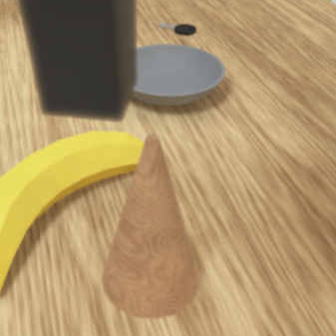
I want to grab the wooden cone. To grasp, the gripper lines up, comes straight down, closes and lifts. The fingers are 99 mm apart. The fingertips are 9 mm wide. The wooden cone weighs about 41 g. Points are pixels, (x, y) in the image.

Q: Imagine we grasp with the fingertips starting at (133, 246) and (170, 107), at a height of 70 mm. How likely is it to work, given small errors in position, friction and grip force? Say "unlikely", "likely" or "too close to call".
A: likely
